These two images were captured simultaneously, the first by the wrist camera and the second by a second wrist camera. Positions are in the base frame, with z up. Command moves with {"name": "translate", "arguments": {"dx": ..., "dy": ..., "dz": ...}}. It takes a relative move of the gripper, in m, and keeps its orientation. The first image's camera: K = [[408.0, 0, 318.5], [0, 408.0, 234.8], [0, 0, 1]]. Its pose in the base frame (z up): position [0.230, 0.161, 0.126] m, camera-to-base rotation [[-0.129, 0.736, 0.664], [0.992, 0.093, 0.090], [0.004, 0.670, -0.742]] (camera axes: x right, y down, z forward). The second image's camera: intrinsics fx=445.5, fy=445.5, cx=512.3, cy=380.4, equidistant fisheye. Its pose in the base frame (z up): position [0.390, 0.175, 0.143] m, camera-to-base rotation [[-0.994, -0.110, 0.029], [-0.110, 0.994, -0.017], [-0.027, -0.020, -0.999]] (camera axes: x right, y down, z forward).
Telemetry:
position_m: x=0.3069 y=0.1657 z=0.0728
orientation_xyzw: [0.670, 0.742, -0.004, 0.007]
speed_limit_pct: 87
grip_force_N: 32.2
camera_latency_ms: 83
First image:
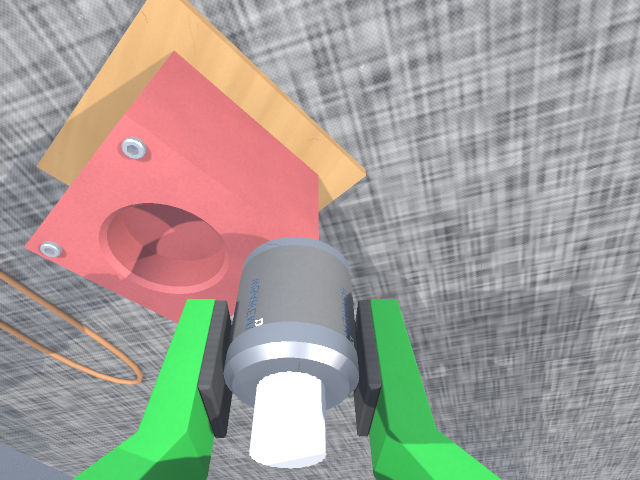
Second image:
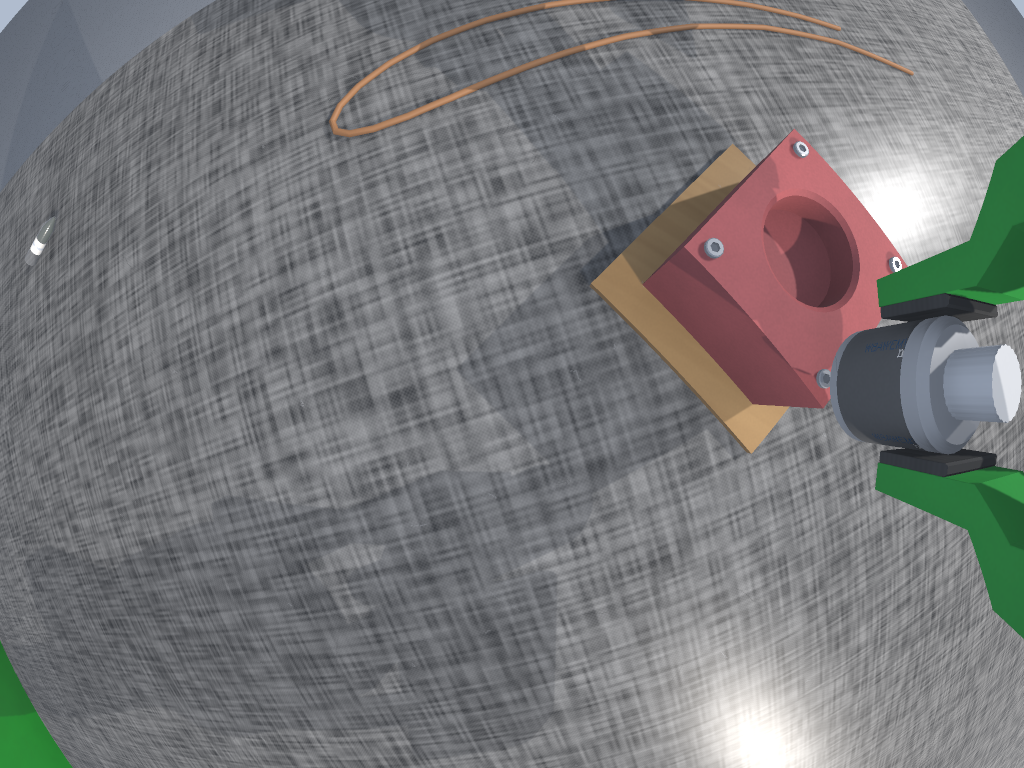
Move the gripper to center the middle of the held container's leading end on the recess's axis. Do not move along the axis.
{"name": "translate", "arguments": {"dx": 0.0090, "dy": -0.0365, "dz": 0.0000}}
